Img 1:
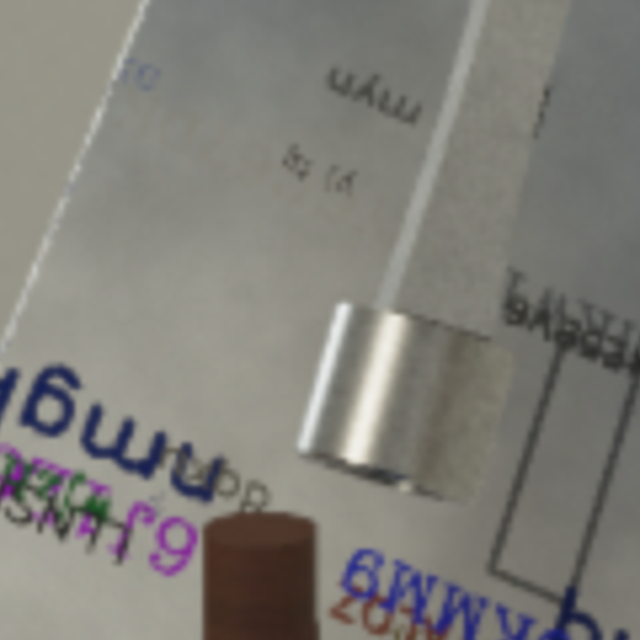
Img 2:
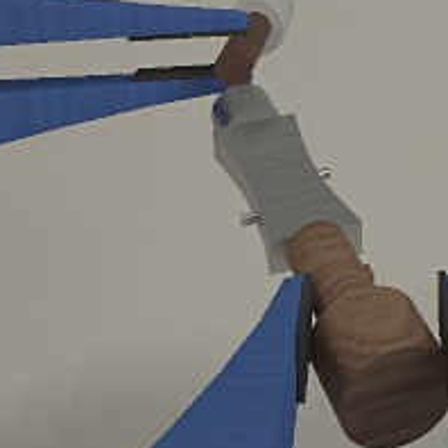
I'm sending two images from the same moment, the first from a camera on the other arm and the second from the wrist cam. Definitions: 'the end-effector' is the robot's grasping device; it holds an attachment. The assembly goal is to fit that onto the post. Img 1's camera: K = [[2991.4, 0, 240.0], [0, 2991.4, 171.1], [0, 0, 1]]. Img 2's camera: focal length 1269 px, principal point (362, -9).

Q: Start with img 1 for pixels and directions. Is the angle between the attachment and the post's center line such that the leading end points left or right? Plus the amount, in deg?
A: Left, 16.6 degrees
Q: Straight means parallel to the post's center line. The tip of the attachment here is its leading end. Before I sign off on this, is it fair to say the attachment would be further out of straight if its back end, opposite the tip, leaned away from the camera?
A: Yes
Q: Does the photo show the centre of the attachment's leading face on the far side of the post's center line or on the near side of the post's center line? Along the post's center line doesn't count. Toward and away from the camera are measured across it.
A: Far side
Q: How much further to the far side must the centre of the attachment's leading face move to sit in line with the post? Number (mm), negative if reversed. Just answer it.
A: -1.3
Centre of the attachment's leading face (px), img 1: (383, 480)
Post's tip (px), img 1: (259, 528)
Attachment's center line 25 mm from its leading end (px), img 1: (497, 82)
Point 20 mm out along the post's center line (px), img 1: (255, 197)
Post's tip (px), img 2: (233, 67)
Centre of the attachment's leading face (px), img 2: (241, 110)
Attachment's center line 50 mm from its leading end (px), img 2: (329, 272)
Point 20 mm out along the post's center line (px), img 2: (220, 90)
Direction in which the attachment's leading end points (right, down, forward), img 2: [-0.34, -0.39, 0.86]
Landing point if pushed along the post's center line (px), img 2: (242, 107)
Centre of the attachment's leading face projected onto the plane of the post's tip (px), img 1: (384, 520)
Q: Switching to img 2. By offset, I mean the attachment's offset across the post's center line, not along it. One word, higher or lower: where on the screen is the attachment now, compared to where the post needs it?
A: lower
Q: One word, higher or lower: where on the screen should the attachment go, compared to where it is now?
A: higher
